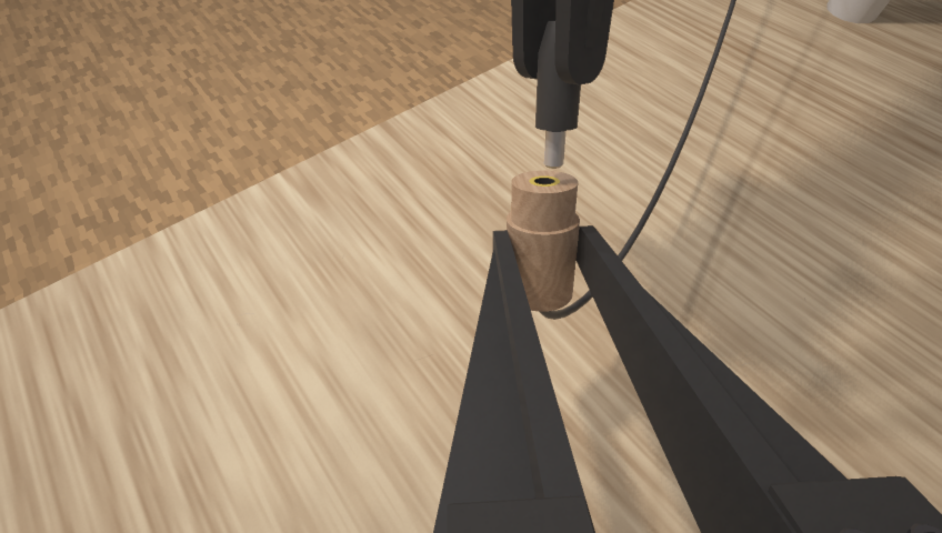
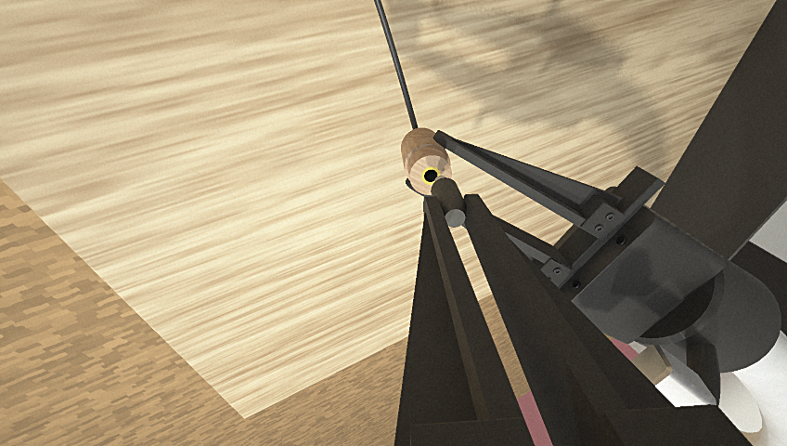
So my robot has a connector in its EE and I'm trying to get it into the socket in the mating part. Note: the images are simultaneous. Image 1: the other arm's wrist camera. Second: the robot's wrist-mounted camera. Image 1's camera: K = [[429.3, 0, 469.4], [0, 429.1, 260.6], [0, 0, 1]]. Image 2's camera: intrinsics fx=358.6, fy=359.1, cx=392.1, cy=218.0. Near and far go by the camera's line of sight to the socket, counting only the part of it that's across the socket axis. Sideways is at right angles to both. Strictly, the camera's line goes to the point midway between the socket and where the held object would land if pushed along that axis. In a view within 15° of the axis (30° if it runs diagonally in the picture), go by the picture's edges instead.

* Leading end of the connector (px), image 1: (553, 166)
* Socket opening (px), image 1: (544, 181)
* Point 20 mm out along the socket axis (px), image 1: (547, 111)
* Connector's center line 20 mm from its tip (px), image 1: (558, 91)
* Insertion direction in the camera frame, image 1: [0.04, 0.86, 0.50]
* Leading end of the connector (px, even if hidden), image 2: (440, 180)
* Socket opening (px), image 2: (430, 175)
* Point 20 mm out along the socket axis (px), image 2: (437, 194)
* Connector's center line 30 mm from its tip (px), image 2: (451, 210)
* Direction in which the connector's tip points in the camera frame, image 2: [-0.02, -0.47, 0.88]
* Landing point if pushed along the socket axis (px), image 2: (438, 175)
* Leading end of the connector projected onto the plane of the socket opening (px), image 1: (552, 184)

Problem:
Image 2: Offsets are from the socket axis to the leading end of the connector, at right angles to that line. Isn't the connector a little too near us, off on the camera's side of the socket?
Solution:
No

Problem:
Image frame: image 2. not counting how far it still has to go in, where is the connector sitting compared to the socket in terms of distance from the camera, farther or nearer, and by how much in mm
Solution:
farther, 1 mm

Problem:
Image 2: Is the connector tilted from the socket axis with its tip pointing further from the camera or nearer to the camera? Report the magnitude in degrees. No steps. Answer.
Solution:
Further, 2 degrees

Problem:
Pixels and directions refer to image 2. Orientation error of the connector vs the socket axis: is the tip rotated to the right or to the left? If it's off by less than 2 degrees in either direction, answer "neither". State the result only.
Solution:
neither

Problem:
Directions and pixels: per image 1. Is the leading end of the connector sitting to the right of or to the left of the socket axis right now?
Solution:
Right
